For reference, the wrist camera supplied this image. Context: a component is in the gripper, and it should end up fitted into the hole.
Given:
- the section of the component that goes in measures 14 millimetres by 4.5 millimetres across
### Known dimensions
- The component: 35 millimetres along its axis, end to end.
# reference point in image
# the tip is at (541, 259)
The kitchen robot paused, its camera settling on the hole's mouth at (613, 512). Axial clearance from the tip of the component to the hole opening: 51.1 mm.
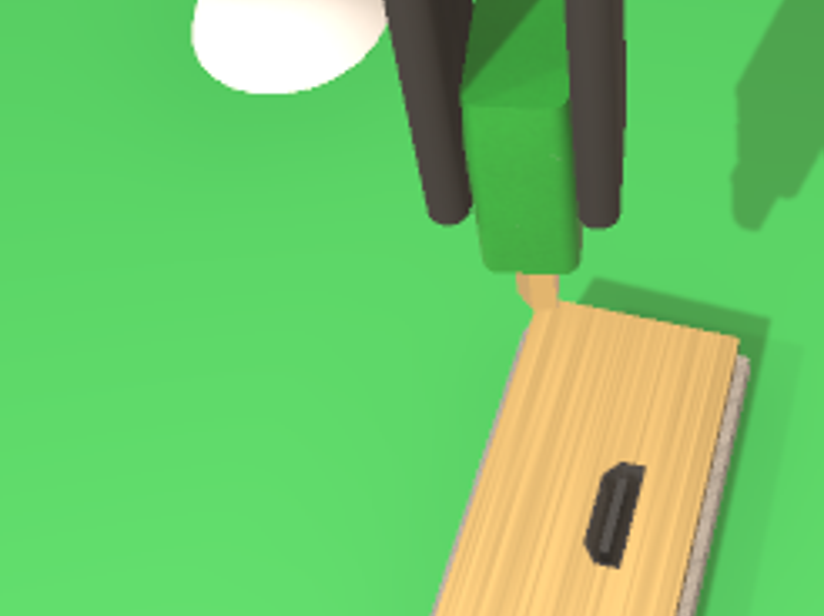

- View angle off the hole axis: 17.6°
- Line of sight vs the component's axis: 35.6°
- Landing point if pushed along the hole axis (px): (571, 421)

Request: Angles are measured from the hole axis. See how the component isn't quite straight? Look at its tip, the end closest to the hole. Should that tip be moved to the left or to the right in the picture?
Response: Right

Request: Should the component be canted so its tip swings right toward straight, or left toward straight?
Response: Right

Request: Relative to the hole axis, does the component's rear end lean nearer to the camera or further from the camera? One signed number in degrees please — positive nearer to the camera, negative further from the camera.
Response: -6.7

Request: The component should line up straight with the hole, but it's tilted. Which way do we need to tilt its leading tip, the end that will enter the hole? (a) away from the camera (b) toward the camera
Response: a

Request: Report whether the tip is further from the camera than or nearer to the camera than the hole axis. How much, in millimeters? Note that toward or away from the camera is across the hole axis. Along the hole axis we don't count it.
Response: 15.0 mm further

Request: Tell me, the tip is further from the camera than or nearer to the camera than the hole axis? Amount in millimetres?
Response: 15.0 mm further

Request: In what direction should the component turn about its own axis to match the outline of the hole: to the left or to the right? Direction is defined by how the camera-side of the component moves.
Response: Left
